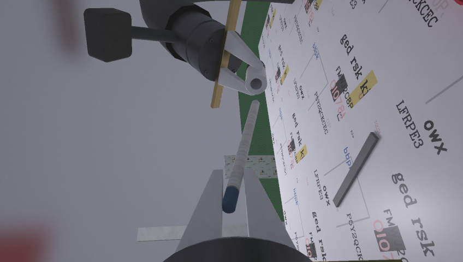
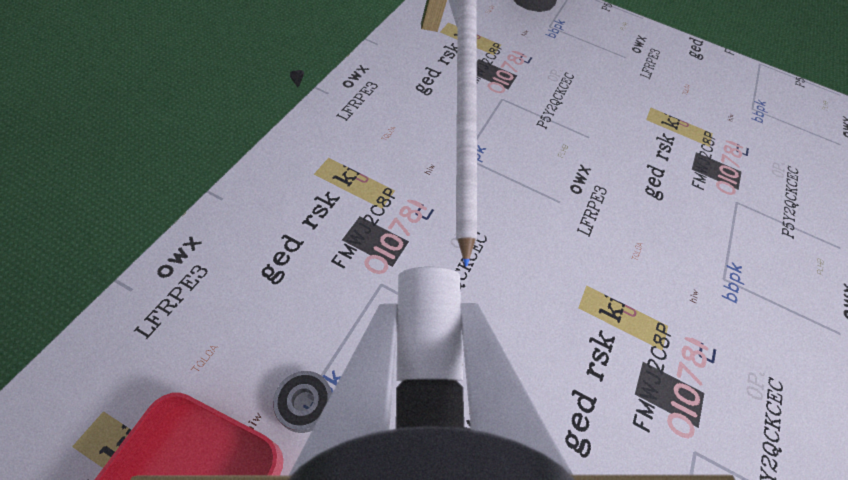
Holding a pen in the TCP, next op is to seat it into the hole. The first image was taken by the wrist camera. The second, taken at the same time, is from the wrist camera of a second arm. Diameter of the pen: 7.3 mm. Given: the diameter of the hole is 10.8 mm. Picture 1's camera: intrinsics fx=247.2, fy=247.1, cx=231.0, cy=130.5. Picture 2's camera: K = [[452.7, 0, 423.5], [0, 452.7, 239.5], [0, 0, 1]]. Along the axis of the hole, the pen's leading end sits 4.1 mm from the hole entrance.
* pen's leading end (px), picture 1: [256, 99]
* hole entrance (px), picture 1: [256, 84]
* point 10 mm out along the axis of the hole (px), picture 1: [256, 88]
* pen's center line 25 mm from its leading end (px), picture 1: [253, 111]
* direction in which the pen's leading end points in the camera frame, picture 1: [0.19, -0.52, 0.83]
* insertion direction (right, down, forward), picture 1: [0.08, -0.52, 0.85]
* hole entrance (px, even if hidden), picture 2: [428, 275]
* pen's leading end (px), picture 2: [466, 266]
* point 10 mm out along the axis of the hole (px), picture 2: [428, 246]
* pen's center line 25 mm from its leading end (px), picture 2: [466, 195]
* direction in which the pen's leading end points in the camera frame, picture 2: [-0.02, 0.97, -0.23]
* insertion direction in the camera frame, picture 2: [0.00, 0.94, -0.34]
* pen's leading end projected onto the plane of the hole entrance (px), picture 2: [466, 277]
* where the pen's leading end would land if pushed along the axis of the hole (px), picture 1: [256, 97]
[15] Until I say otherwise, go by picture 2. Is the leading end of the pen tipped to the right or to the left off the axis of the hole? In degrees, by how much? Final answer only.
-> 2.0 deg left
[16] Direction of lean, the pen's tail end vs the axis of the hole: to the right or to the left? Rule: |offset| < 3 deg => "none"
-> none
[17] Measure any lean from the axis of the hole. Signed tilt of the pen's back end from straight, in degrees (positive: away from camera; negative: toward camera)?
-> -6.5°
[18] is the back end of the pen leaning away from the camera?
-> no
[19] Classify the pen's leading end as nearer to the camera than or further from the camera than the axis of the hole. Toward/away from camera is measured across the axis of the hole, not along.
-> further
